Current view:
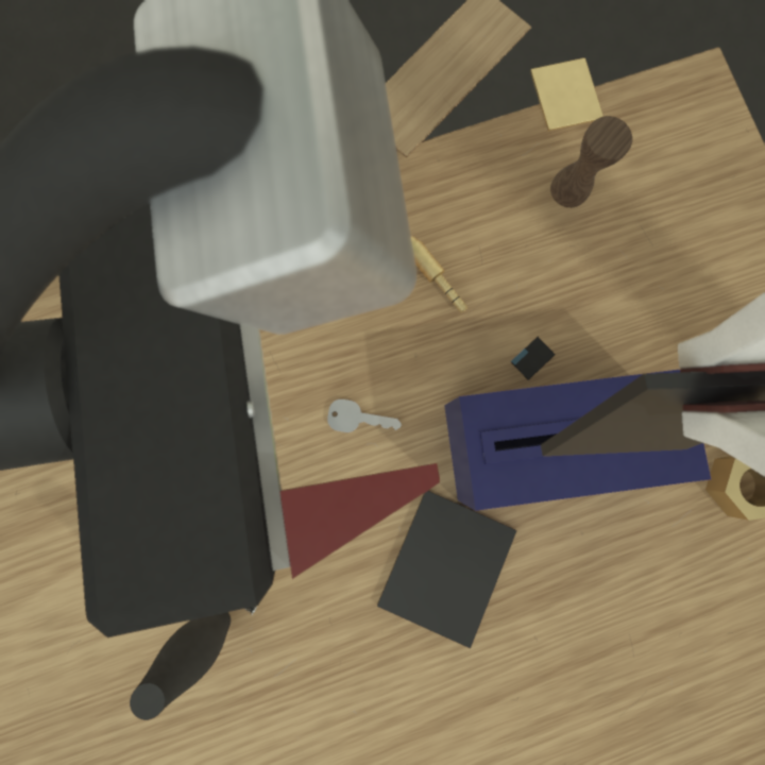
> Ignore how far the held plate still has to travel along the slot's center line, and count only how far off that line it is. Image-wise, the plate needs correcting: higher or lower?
Higher

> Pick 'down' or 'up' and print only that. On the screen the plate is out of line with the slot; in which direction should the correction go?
up

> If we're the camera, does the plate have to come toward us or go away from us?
toward us

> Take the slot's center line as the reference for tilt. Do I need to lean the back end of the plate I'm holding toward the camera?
Yes.

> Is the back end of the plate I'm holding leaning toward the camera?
No.

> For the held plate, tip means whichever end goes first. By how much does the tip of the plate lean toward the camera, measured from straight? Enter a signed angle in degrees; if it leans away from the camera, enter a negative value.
4.5°

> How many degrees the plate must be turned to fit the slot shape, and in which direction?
4.0° counterclockwise

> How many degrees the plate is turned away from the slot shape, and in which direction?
4.0° clockwise

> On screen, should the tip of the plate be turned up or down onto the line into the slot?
up

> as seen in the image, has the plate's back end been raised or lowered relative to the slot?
it's been raised.

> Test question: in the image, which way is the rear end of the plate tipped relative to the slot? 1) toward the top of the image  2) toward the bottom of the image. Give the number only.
1
